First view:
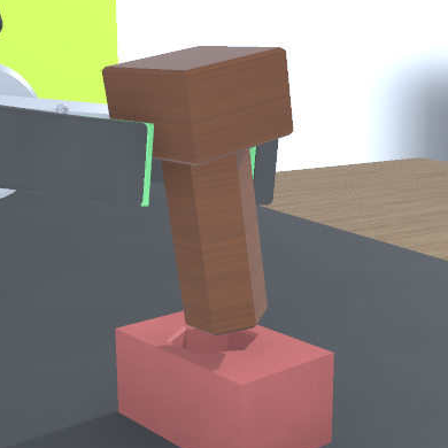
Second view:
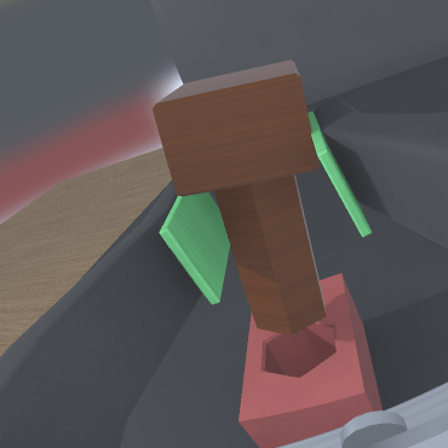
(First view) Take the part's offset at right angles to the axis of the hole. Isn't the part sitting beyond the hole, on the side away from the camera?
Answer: No
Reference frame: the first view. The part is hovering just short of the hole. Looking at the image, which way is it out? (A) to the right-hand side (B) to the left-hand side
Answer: A
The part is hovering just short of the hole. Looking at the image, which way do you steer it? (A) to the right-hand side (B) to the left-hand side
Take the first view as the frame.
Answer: B
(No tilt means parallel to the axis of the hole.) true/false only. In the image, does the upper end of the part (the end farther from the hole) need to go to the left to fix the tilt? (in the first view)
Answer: false
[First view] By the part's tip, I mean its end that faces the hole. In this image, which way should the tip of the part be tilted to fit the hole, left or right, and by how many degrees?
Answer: Left, 6.7 degrees
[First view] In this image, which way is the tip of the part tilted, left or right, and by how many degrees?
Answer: Right, 6.7 degrees
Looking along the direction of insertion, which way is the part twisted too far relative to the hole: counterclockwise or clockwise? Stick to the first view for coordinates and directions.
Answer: counterclockwise
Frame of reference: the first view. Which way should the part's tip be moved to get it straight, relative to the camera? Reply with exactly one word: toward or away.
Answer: toward
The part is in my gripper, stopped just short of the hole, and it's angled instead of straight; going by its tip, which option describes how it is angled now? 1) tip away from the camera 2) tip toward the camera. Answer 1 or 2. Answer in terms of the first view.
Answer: 1
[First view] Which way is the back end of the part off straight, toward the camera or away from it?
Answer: Toward the camera, by 6.0°.
